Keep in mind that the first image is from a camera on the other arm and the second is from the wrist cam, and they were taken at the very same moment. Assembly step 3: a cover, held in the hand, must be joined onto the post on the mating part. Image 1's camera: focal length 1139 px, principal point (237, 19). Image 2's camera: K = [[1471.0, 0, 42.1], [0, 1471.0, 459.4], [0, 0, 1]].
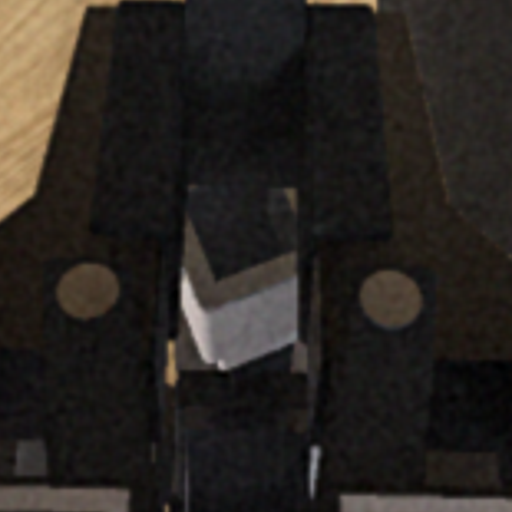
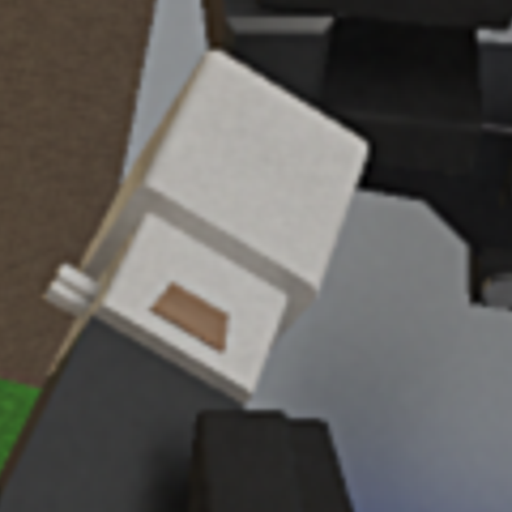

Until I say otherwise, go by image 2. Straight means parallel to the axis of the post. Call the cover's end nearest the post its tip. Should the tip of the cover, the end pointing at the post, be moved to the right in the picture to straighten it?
No
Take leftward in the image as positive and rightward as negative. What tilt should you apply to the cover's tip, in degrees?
19°
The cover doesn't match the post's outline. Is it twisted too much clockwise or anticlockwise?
clockwise
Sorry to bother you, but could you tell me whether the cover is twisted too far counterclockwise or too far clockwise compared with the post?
Clockwise
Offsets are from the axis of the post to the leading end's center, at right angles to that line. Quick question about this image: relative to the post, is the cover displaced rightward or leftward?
It's displaced leftward.
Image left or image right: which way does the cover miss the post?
Image left
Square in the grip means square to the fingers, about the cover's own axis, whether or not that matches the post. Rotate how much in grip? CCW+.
+23°
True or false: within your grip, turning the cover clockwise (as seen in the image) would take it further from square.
True
